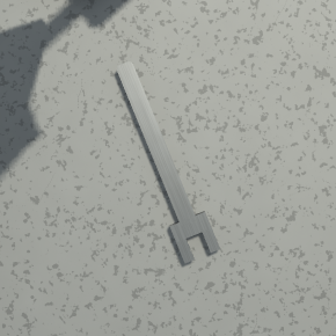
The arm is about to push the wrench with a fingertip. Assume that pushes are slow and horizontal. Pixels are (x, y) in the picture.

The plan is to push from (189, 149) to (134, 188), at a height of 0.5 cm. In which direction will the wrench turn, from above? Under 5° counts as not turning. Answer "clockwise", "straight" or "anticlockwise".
anticlockwise
